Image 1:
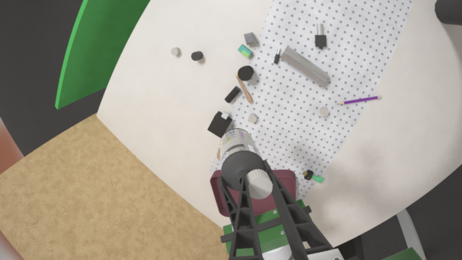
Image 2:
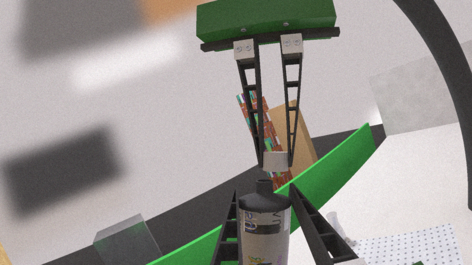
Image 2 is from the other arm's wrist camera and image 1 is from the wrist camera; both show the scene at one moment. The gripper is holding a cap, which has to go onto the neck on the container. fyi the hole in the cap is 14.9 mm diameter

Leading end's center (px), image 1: [256, 180]
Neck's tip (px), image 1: [245, 181]
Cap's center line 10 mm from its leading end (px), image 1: [259, 185]
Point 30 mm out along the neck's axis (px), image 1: [250, 200]
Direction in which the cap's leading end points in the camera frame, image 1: [-0.08, -0.25, 0.97]
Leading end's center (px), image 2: [275, 170]
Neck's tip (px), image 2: [264, 180]
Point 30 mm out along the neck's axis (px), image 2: [264, 142]
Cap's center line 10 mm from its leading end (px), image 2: [275, 157]
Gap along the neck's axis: 8 mm
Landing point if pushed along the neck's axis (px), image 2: [275, 179]
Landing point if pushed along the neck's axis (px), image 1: [255, 175]
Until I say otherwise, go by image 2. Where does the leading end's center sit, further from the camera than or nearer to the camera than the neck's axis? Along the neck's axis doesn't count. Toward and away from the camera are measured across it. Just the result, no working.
Further
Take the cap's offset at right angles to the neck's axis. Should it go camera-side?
Yes.
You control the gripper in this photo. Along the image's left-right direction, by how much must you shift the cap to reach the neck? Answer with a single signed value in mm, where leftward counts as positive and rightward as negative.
+9 mm
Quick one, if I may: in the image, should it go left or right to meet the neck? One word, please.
left
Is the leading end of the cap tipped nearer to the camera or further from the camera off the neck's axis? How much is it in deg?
1 degree nearer
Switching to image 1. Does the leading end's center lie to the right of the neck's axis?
Yes
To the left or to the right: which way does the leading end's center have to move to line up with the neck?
Left
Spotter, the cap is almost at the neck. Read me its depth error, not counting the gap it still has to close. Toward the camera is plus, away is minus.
+2 mm
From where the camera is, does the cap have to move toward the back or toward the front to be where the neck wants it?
back
